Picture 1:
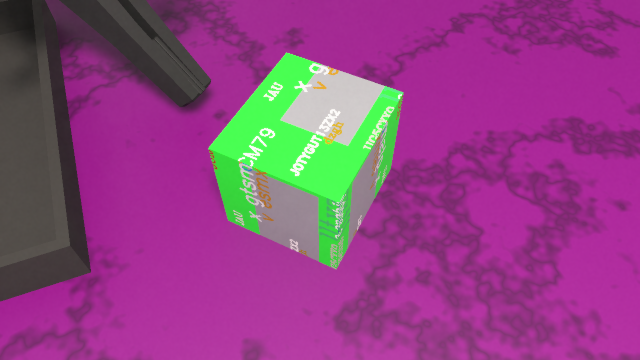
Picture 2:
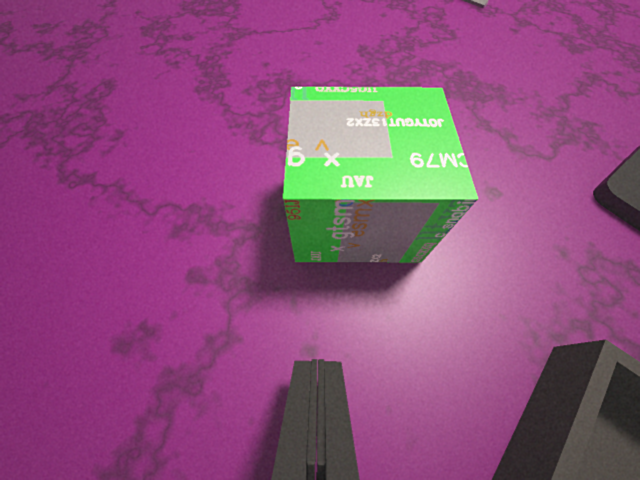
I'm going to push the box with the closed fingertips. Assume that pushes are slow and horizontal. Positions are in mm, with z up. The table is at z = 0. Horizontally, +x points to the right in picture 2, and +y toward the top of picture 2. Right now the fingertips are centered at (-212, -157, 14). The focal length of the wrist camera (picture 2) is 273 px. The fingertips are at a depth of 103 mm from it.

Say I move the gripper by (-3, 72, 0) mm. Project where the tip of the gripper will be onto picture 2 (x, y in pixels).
(311, 213)

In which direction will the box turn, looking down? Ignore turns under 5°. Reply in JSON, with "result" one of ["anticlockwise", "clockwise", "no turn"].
{"result": "clockwise"}
